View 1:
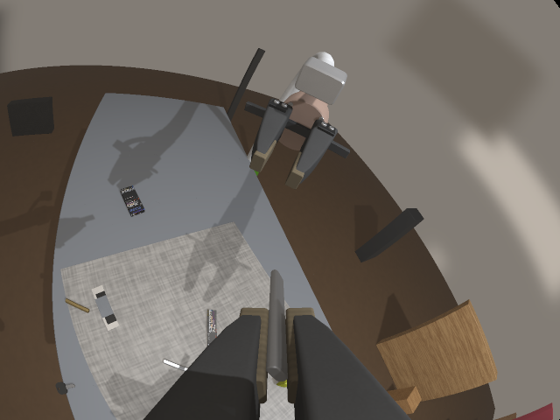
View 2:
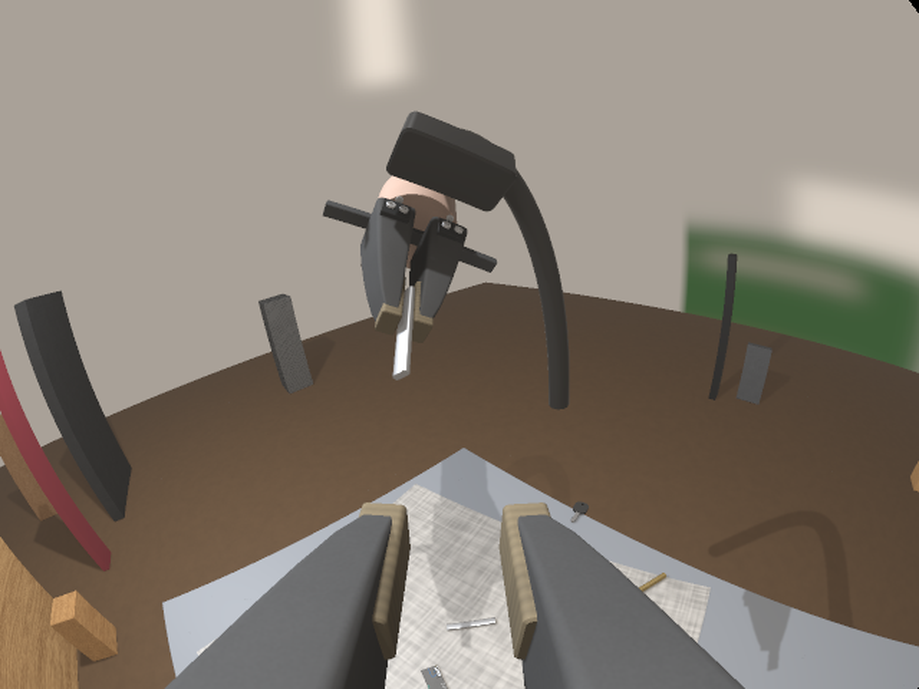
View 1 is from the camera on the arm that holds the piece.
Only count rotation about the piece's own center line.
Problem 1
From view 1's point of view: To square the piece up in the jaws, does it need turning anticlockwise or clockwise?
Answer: Clockwise
